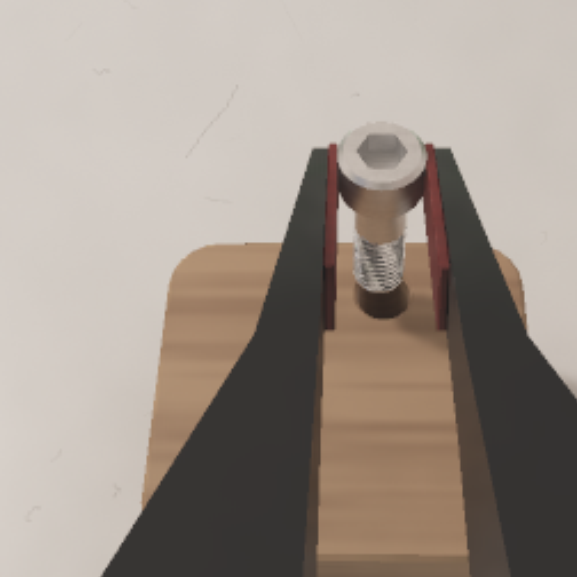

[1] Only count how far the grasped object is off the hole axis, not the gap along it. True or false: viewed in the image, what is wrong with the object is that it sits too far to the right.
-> False
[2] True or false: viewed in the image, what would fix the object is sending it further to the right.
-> True
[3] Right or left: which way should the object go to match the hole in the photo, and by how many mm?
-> Right, 0.8 mm
